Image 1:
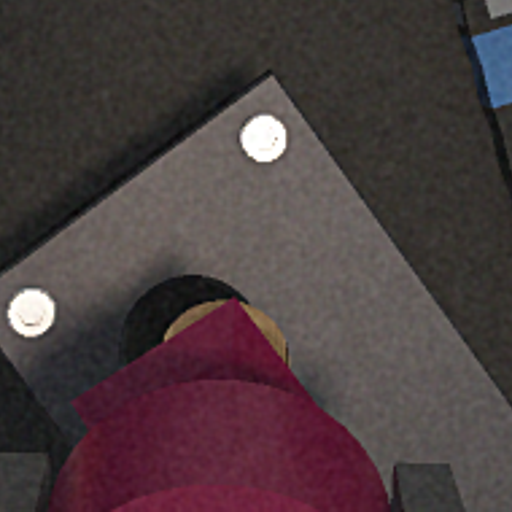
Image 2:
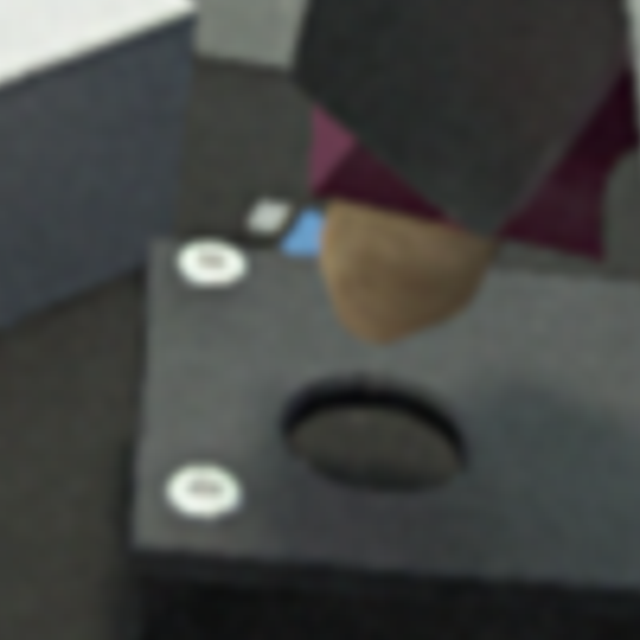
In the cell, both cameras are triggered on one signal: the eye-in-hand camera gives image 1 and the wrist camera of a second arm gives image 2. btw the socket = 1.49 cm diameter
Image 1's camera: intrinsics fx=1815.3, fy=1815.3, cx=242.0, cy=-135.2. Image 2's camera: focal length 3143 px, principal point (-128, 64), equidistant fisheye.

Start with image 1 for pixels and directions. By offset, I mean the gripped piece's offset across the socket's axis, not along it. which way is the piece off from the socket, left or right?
right
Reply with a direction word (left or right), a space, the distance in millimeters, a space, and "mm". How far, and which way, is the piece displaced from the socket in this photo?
right 2.8 mm
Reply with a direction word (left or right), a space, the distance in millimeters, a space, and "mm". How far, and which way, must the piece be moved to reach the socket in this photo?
left 2.8 mm
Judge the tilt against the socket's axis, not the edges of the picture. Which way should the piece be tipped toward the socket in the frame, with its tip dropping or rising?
dropping
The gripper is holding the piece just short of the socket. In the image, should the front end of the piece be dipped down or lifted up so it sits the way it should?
down
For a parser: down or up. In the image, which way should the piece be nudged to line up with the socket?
down
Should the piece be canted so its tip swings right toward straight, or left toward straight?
Left
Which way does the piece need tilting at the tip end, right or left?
Left
